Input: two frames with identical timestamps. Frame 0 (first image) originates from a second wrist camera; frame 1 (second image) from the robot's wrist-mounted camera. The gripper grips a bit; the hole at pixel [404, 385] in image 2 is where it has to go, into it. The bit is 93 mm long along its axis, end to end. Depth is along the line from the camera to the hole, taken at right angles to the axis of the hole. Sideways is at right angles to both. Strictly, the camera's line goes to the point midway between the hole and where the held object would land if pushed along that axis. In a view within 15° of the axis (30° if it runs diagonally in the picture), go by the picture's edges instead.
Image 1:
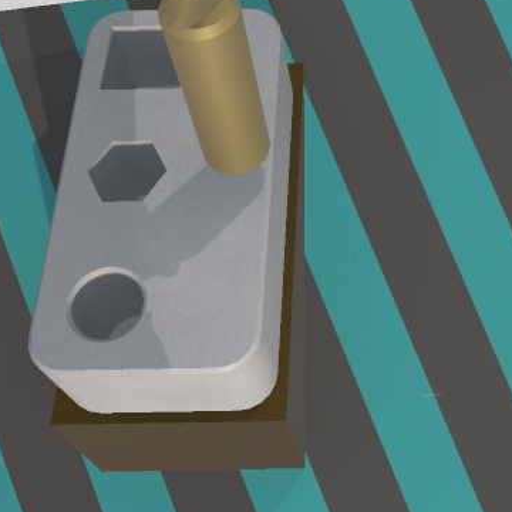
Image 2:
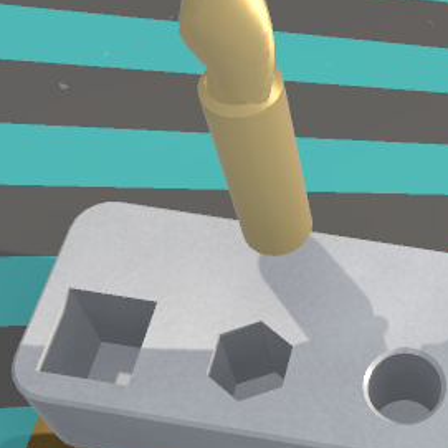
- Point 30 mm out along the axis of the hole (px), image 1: (53, 232)
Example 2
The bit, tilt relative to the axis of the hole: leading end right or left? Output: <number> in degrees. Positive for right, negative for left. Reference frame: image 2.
2
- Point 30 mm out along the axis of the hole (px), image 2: (405, 307)
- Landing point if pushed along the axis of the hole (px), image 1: (243, 169)
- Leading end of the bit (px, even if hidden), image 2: (278, 229)
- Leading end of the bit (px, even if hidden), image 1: (237, 150)
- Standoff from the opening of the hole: 7.5 mm
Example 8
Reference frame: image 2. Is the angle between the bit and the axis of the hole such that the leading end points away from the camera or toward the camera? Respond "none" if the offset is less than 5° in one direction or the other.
none
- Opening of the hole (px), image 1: (106, 303)
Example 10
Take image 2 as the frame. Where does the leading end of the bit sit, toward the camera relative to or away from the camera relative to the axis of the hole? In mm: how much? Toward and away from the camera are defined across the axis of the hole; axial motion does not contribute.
Away, 30.8 mm
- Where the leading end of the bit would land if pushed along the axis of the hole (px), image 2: (282, 250)
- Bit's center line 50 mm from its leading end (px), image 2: (229, 41)
